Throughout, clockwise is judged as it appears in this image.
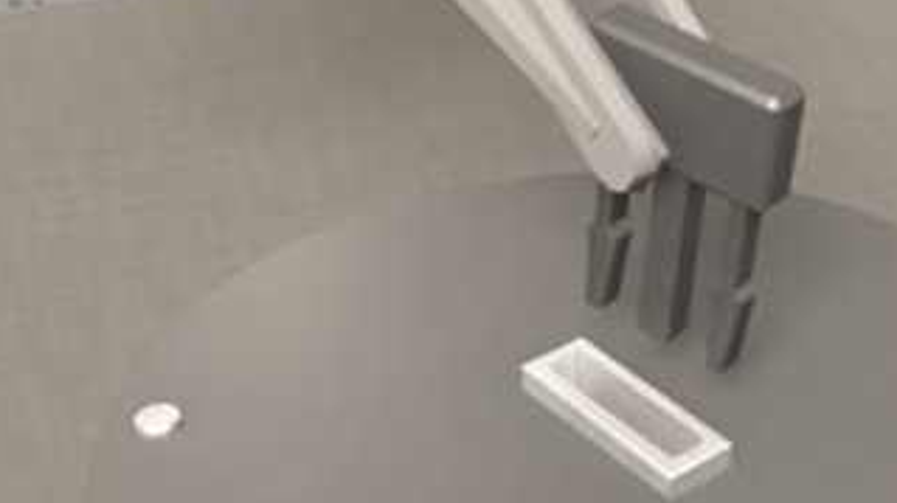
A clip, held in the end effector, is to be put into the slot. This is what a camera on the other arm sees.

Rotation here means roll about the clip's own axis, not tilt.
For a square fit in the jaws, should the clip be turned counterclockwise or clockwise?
Clockwise
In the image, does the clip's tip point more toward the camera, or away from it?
Away
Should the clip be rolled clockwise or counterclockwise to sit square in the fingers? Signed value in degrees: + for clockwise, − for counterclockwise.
13
